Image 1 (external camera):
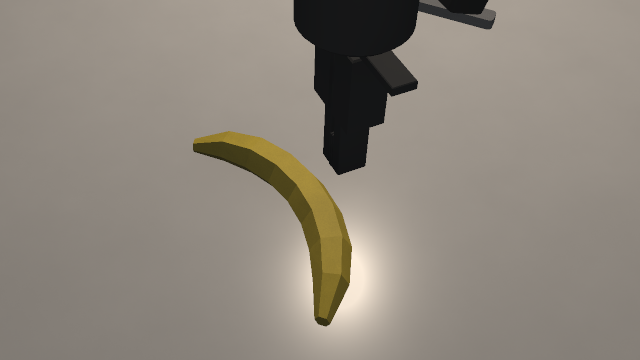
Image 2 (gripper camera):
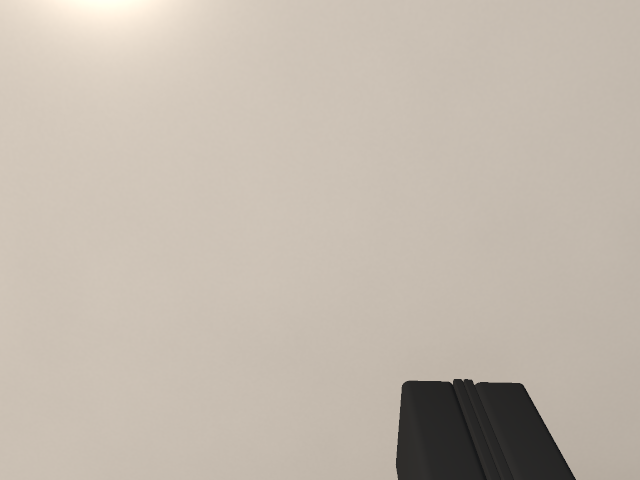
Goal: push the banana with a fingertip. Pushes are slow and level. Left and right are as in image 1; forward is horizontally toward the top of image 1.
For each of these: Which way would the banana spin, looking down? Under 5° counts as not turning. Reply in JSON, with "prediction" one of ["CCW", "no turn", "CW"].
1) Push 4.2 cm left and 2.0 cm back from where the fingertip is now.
{"prediction": "CCW"}
